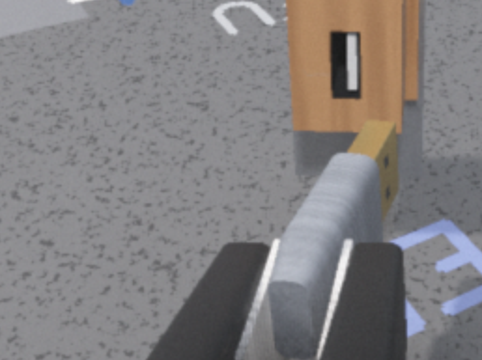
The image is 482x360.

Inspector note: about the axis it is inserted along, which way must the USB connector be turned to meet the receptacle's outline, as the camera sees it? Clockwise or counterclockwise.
clockwise

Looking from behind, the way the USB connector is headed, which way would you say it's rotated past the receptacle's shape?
Counterclockwise.

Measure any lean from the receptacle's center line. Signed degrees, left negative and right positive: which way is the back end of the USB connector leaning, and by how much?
-13°

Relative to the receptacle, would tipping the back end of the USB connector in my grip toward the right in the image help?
Yes

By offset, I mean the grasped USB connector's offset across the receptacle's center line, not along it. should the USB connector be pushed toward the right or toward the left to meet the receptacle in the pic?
toward the left

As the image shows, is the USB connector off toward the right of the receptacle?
Yes

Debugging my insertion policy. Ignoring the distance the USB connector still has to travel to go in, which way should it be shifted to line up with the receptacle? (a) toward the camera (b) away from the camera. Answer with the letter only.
a
